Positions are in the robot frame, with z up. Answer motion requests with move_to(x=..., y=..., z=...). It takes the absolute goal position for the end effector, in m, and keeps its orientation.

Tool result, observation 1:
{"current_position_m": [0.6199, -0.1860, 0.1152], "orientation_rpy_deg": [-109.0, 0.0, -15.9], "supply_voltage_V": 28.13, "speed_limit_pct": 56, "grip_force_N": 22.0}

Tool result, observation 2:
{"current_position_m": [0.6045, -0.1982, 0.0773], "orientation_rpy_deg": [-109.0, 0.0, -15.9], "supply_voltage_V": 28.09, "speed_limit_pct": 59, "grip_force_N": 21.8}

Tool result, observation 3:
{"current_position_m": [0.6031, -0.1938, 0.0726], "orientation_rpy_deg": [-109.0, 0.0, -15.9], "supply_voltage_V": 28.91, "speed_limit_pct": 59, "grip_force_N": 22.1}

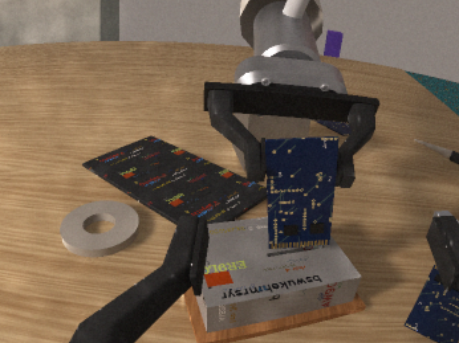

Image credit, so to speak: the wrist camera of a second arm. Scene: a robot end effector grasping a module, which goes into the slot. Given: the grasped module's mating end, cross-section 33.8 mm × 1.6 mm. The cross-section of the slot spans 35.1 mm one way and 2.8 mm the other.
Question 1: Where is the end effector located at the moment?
[0.6031, -0.1938, 0.0726]
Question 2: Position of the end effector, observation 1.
[0.6199, -0.1860, 0.1152]
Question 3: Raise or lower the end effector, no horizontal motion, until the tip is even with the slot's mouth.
move_to(x=0.6031, y=-0.1938, z=0.0688)
